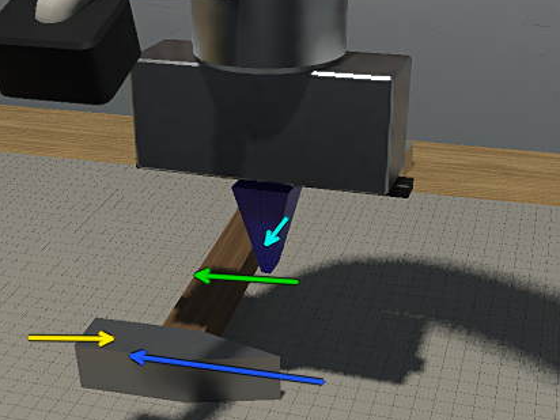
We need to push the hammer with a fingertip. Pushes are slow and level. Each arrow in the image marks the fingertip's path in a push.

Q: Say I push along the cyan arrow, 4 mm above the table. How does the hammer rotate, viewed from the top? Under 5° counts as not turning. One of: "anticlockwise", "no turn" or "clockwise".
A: no turn
